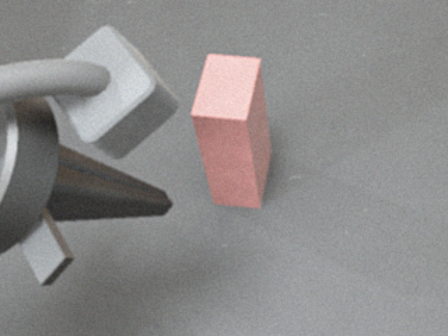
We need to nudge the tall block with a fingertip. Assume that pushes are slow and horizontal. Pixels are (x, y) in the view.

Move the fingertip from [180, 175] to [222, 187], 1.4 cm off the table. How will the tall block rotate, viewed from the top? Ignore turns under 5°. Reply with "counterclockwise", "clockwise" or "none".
counterclockwise
